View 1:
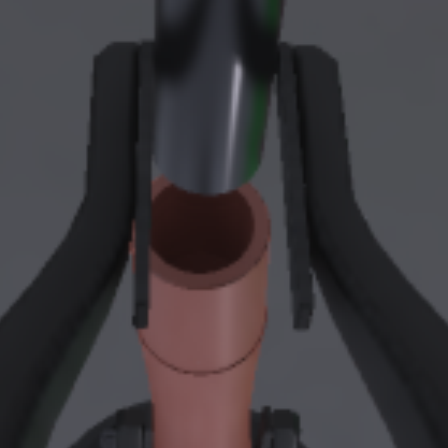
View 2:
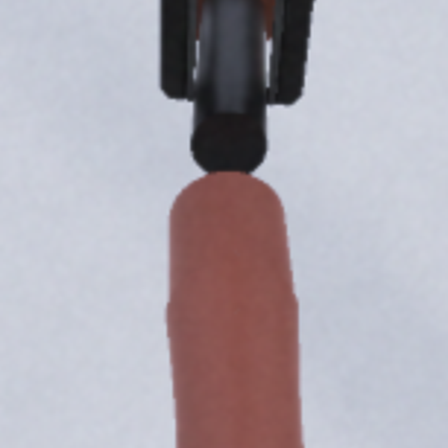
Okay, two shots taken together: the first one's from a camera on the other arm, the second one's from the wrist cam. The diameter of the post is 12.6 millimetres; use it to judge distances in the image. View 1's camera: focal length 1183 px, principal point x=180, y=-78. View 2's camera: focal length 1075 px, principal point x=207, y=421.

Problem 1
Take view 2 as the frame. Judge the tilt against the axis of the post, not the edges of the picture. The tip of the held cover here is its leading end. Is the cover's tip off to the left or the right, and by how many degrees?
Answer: The left, 3°
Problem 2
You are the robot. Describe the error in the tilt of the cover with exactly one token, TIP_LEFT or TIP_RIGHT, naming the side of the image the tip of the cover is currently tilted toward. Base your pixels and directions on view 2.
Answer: TIP_LEFT
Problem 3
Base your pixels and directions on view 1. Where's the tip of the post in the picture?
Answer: x=207, y=146
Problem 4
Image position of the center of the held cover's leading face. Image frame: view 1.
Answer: x=199, y=223
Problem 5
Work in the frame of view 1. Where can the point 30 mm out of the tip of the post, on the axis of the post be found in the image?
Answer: x=195, y=279
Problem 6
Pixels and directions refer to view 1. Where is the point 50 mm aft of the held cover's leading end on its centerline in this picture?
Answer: x=201, y=395
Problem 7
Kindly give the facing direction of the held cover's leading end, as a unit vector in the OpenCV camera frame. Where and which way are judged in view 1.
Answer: [-0.02, -0.71, -0.70]
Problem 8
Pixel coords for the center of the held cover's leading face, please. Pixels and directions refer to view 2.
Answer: x=226, y=220
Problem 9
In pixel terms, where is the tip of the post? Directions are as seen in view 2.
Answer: x=228, y=146
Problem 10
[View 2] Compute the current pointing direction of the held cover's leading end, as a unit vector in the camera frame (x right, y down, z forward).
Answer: [-0.02, -0.71, 0.70]
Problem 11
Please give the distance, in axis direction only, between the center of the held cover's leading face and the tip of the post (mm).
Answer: 19 mm
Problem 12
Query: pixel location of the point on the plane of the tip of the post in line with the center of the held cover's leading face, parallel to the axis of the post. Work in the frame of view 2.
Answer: x=228, y=154
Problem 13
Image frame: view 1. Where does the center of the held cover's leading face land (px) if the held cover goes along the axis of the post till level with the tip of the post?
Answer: x=207, y=135
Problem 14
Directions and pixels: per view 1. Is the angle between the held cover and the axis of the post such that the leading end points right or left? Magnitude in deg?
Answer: left, 3 degrees
